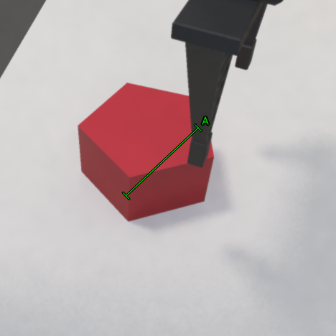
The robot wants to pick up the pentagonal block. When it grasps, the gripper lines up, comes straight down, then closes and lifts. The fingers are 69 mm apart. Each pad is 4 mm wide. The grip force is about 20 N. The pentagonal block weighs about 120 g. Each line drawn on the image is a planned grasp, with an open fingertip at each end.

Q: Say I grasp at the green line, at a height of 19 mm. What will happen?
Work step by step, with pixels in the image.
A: Open fingertips: (126, 195) and (198, 127)
Way in: a finger hits the pentagonal block at (130, 176).
Answer: A finger hits the pentagonal block on the way in.
